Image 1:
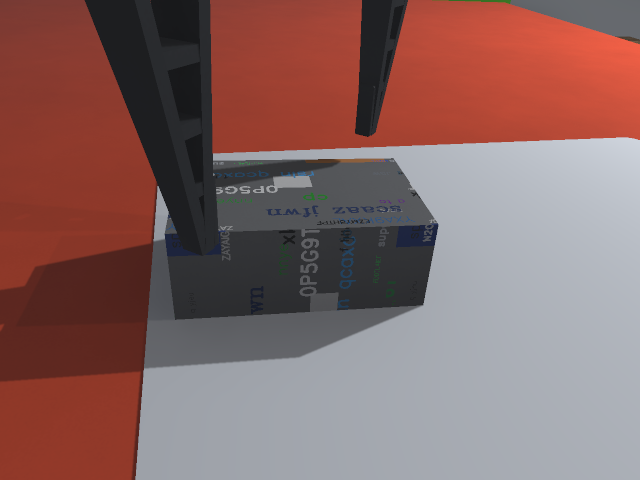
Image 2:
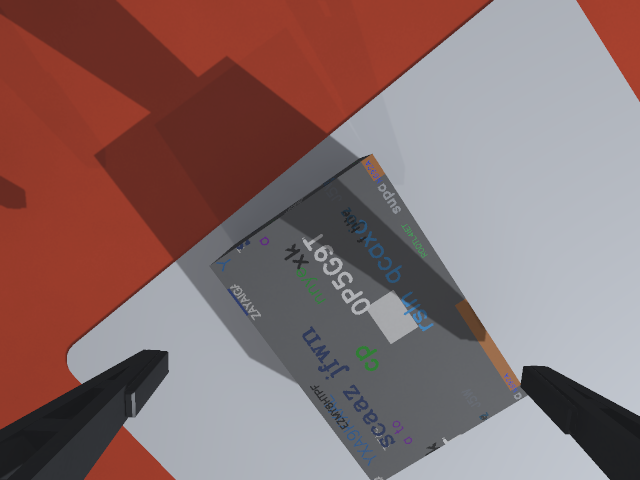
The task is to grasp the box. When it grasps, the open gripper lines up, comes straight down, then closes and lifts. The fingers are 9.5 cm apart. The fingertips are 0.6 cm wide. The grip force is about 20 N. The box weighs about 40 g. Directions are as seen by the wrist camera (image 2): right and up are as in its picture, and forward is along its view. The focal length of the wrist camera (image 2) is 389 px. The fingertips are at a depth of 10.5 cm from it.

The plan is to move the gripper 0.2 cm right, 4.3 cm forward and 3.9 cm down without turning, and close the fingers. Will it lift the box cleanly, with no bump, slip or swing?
No.
